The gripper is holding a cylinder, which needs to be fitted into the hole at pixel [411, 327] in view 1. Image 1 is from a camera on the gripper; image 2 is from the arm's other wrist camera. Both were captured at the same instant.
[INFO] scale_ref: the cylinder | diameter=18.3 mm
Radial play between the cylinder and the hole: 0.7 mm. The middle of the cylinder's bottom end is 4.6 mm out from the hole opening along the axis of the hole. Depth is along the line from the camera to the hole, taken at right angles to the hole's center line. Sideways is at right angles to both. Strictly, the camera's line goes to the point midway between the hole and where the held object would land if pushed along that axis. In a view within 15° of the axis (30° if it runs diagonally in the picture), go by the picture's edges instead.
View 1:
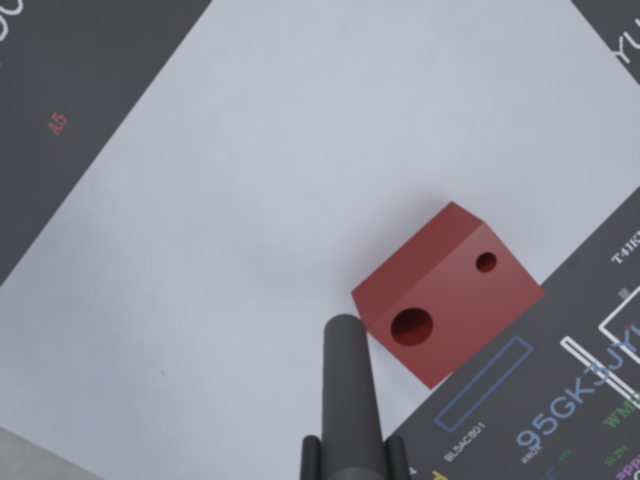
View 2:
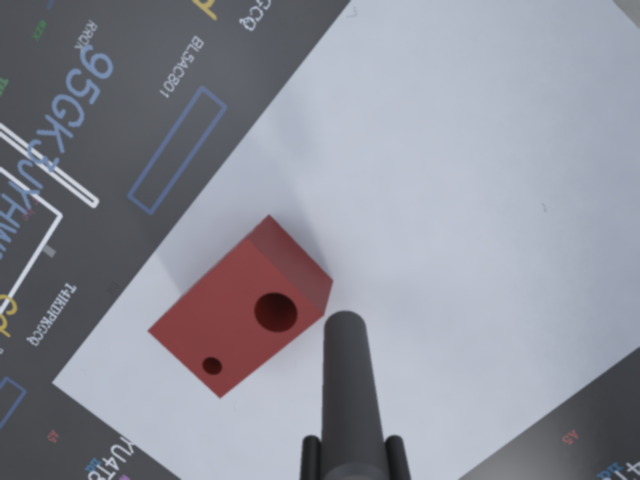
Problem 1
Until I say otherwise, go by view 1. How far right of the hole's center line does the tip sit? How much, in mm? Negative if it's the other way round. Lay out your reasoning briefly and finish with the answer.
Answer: Tip at [344, 330], hole at [411, 327]
Gap along the axis ≈ 4.6 mm
Pushed straight in, it lands at [343, 325]
Its miss has a component of 62.1 px left
Scale that way ≈ 2.26 px/mm
Offset = 62.1 / 2.26 = 27.5 mm
Answer: -27.5
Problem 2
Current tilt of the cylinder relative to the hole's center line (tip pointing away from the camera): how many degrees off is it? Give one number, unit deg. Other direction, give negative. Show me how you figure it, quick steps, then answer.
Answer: Tip at [344, 330]
50 mm back along its center line: [349, 406]
If it were straight, that would be at [367, 406]
The difference has a component of 5.7 px closer to the camera
At about 2.54 px/mm, that's 5.7 / 2.54 = 2.2 mm
Its tail end leans asin(2.2 / 50) = 3° that way, so its tip points farther from the camera
Answer: 3
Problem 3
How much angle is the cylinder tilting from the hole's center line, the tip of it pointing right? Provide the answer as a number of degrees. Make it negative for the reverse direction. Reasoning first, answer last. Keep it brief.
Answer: Tip at [344, 330]
50 mm back along its center line: [349, 406]
If it were straight, that would be at [367, 406]
The difference has a component of 16.1 px left
At about 3.06 px/mm, that's 16.1 / 3.06 = 5.3 mm
Its tail end leans asin(5.3 / 50) = 6° that way, so its tip points right
Answer: 6
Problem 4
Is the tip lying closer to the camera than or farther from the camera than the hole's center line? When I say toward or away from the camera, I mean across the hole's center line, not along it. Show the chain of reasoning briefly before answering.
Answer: View 1: tip at [344, 330], hole at [411, 327]
View 2: tip at [344, 327], hole at [275, 312]
Let g be the gap along the axis, d the offset away from view 1's camera, and s the offset to the right in view 1
s ≈ -27.5 mm
In view 1 it looks -12.4 mm out along the axis: 0.55 g + 0.83 d + 0.1 s = -12.4
In view 2 it looks -6.9 mm out along the axis: 0.5 g - 0.58 d + 0.65 s = -6.9
Solving: g = 4.8 mm, d = -14.8 mm
Answer: Closer
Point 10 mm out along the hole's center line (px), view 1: [418, 338]
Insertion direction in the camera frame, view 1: [-0.11, -0.31, 0.94]
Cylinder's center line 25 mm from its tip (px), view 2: [347, 360]
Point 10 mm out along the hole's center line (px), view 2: [270, 323]
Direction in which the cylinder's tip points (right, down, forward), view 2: [0.00, -0.31, 0.95]
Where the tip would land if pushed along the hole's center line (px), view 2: [345, 322]
